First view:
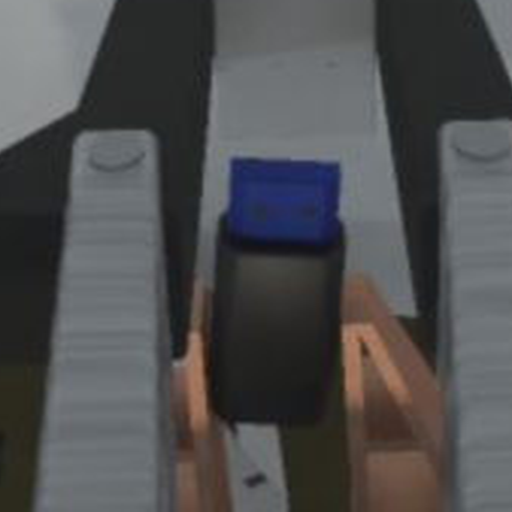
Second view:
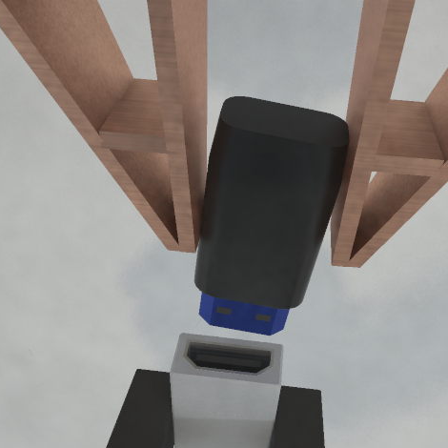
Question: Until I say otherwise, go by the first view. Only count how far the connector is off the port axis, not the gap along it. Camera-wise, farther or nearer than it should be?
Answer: Farther
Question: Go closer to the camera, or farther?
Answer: Closer.
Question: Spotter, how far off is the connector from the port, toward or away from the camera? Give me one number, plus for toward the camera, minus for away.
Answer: -1 mm
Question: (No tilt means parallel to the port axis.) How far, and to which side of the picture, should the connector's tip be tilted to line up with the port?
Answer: 5° to the left
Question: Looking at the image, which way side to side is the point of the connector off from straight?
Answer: Right
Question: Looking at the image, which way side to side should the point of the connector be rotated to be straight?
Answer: Left
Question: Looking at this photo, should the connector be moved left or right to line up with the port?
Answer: It should be moved right.
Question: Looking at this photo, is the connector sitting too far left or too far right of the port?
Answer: It's sitting too far left.
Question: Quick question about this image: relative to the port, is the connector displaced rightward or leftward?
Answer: It's displaced leftward.
